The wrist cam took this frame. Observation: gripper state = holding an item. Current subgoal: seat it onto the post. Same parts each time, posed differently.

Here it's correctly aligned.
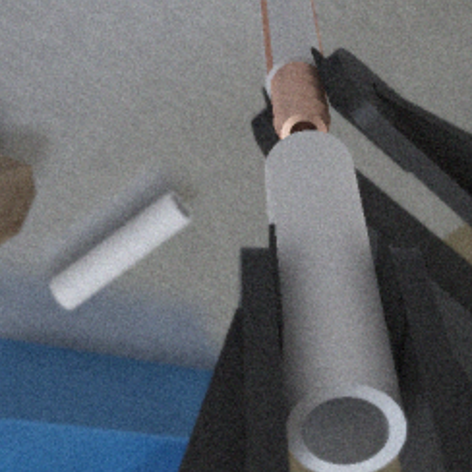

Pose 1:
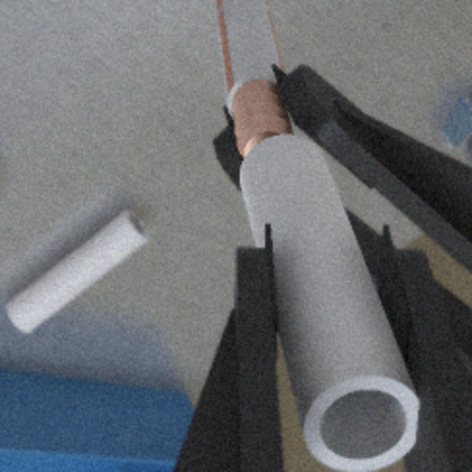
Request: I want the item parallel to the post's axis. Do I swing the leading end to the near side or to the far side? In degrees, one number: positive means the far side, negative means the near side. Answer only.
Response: 0
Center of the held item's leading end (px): [282, 172]
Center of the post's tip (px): [267, 152]
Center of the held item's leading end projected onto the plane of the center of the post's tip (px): [278, 150]

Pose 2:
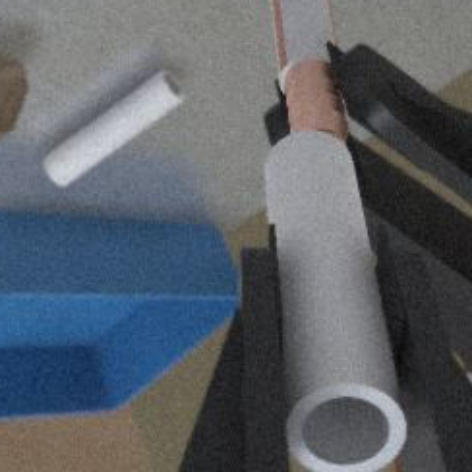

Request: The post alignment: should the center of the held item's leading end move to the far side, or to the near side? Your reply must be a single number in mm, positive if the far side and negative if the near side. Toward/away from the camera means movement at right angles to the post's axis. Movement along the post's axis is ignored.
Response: 0.4

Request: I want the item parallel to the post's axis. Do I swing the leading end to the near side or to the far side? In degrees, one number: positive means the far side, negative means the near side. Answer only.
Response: -10
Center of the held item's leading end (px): [308, 167]
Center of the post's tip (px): [321, 146]
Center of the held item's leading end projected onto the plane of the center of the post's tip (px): [306, 146]

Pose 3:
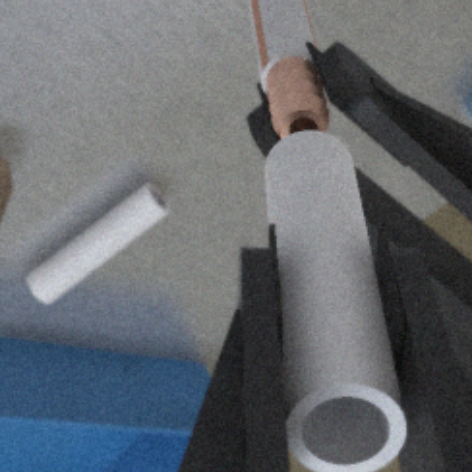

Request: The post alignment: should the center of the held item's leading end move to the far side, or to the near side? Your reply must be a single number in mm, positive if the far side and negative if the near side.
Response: -1.6

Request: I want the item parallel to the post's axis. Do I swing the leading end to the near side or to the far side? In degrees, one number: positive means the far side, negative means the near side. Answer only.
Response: -1
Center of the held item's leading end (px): [308, 167]
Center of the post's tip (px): [303, 130]
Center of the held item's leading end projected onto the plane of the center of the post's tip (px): [303, 140]
